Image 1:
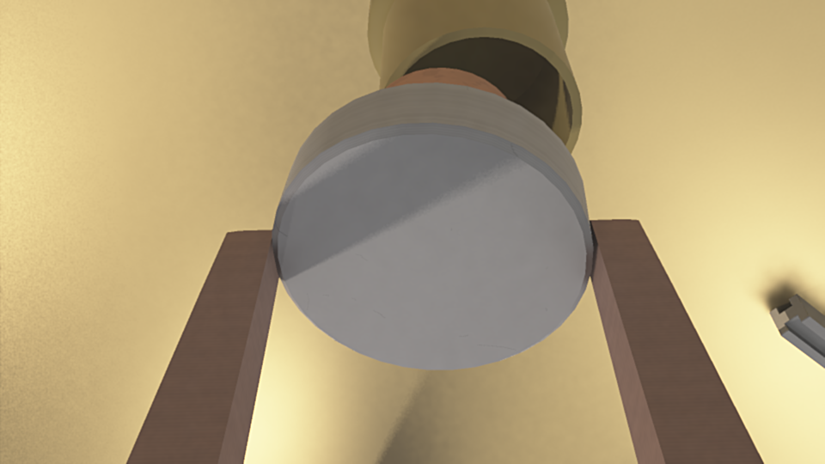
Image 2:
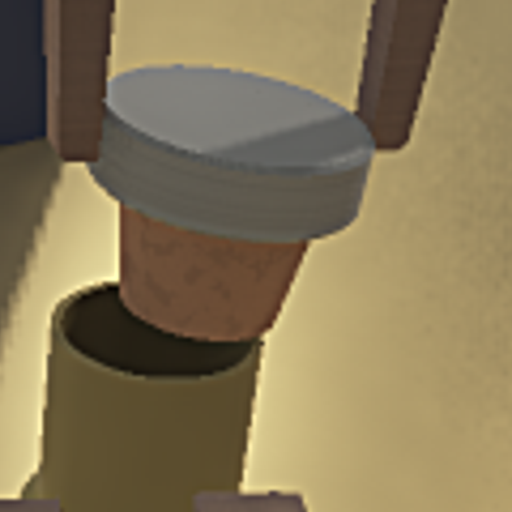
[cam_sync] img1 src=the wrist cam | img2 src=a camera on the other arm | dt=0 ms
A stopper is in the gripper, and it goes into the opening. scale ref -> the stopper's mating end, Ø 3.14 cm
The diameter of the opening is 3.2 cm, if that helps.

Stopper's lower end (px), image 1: [441, 138]
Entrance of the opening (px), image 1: [479, 124]
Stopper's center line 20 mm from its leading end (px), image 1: [435, 209]
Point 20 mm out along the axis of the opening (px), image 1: [487, 189]
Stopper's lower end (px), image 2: [198, 303]
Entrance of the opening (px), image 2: [157, 329]
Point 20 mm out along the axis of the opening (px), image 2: [170, 218]
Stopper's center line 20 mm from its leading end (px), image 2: [221, 190]
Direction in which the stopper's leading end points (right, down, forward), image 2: [-0.15, 0.84, 0.53]
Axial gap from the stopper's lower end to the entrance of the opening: 0.0044 m
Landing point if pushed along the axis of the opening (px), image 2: [195, 327]
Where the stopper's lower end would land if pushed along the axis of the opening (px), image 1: [441, 125]
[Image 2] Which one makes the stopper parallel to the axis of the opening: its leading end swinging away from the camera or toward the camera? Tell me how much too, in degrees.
3° away
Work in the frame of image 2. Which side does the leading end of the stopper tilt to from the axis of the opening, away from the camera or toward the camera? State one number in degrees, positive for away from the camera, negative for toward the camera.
-3
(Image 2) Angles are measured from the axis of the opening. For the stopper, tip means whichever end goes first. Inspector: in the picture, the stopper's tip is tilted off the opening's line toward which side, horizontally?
Left
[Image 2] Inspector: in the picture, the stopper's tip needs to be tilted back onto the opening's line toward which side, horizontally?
Right
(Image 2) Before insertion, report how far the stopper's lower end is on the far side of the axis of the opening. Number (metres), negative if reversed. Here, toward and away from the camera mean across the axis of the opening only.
0.0022
